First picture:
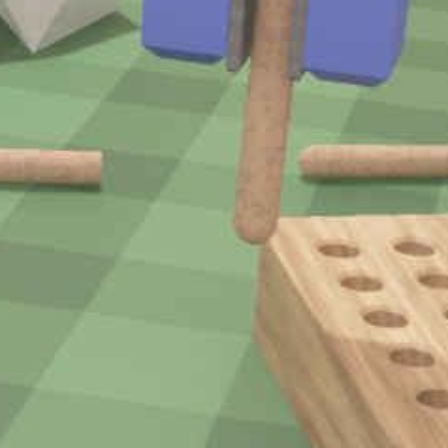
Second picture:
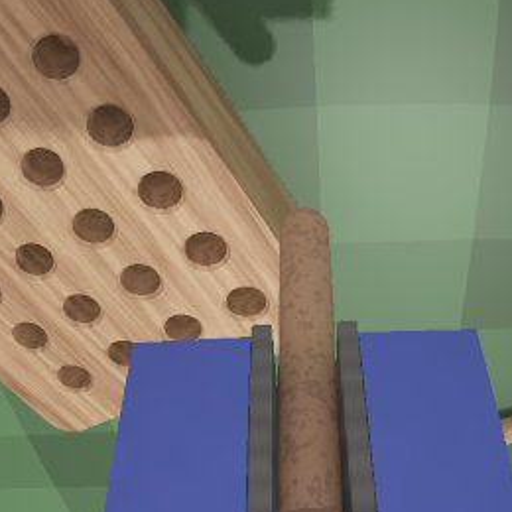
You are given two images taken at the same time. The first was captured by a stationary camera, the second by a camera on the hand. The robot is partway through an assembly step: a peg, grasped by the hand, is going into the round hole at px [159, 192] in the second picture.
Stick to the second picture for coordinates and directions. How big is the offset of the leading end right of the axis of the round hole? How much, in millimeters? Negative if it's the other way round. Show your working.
Leading end at (304, 216), round hole at (159, 192)
Gap along the axis ≈ 7.6 mm
Pushed straight in, it lands at (302, 184)
Its miss has a component of 142.3 px right
Scale that way ≈ 7.65 px/mm
Offset = 142.3 / 7.65 = 18.6 mm
Final answer: 18.6

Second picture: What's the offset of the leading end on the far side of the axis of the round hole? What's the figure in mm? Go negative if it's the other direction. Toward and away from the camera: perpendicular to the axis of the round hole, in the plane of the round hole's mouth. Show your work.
The second picture: leading end at (304, 216), round hole at (159, 192)
The first picture: leading end at (252, 243), round hole at (386, 316)
Let g be the gap along the axis, d the offset away from the second picture's camera, and s the offset to the right in the second picture
s ≈ 18.6 mm
In the second picture it looks -1.2 mm out along the axis: 0.56 g + 0.82 d - 0.15 s = -1.2
In the first picture it looks 7.6 mm out along the axis: 0.91 g + 0.4 d + 0.11 s = 7.6
Solving: g = 7.5 mm, d = -3.2 mm
Final answer: -3.2

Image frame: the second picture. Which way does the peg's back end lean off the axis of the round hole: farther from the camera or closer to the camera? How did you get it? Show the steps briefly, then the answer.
Leading end at (304, 216)
30 mm back along its center line: (308, 422)
If it were straight, that would be at (313, 404)
The difference has a component of 18.8 px farther from the camera
At about 6.96 px/mm, that's 18.8 / 6.96 = 2.7 mm
Its back end leans asin(2.7 / 30) = 5° that way, so its leading end points closer to the camera
Final answer: farther

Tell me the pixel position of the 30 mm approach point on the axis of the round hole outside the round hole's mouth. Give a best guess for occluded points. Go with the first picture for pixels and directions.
(412, 100)

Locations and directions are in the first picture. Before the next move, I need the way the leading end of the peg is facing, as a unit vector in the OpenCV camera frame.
[-0.12, 0.89, 0.44]

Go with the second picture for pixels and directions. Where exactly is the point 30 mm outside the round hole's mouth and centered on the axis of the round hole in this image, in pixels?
(123, 354)

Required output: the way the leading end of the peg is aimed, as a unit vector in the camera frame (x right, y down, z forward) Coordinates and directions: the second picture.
[0.00, -0.83, 0.56]

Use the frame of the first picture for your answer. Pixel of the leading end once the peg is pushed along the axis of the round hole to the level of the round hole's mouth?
(248, 295)

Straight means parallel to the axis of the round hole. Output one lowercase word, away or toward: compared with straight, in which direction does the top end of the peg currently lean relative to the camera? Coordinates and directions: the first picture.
away

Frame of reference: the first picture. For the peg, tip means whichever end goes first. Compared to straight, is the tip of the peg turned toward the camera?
Yes
